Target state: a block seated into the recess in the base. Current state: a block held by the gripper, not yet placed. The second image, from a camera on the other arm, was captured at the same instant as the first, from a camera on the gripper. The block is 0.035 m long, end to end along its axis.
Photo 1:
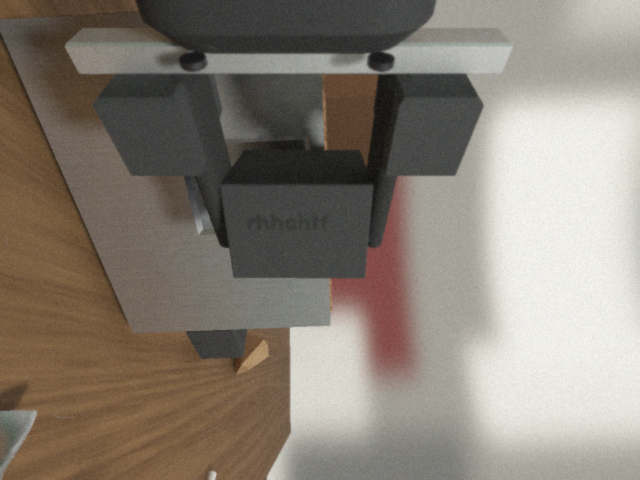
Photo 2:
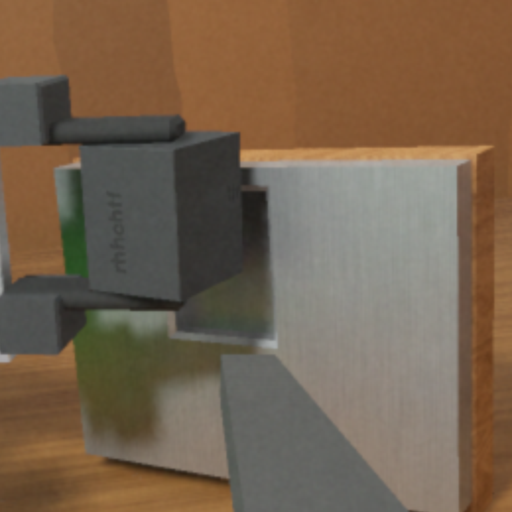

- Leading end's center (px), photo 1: (303, 190)
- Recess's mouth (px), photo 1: (249, 189)
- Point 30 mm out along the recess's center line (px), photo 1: (233, 224)
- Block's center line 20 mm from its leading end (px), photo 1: (300, 212)
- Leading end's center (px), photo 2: (197, 199)
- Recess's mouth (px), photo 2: (216, 265)
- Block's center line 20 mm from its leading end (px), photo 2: (159, 213)
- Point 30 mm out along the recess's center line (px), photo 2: (162, 289)
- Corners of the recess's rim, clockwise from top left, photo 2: (161, 191), (263, 191), (272, 342), (173, 333)
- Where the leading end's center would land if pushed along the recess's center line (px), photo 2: (208, 196)
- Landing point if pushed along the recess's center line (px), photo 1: (303, 183)
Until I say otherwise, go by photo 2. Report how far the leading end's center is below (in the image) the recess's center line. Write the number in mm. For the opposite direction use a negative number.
-20.2
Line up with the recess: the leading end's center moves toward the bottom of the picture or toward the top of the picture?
Down
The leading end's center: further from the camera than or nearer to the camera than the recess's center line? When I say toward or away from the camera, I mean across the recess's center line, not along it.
Nearer
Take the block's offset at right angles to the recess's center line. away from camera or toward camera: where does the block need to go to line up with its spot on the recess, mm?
away from camera, 6.1 mm
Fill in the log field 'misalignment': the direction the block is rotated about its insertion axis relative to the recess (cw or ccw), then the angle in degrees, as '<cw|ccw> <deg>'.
cw 3
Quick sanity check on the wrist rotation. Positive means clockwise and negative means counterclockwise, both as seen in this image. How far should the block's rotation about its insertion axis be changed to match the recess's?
-3°
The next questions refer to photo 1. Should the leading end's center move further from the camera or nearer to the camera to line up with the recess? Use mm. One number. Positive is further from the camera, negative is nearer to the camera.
8.5
